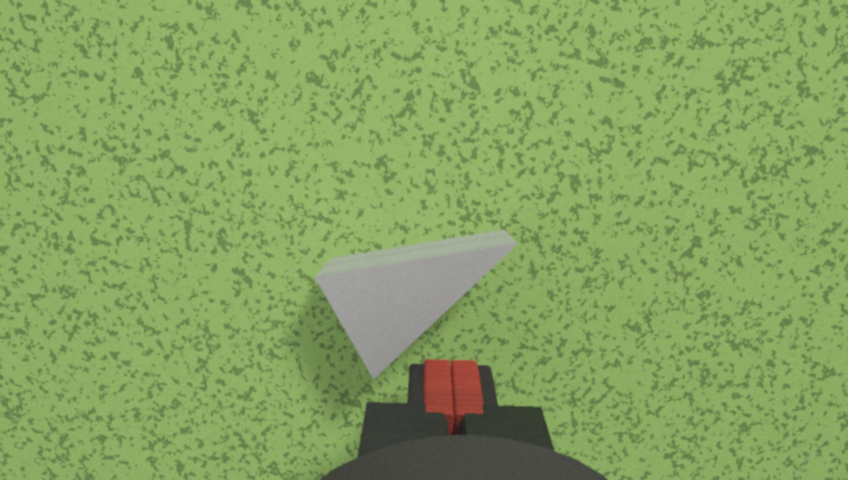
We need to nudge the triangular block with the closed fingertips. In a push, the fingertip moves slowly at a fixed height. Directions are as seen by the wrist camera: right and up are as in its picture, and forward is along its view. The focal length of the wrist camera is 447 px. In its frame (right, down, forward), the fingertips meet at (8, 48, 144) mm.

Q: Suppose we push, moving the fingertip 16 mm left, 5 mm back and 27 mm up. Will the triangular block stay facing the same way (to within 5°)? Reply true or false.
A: false

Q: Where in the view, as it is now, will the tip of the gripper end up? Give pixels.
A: (398, 305)

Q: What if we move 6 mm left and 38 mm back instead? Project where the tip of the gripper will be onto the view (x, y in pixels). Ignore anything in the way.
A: (430, 443)
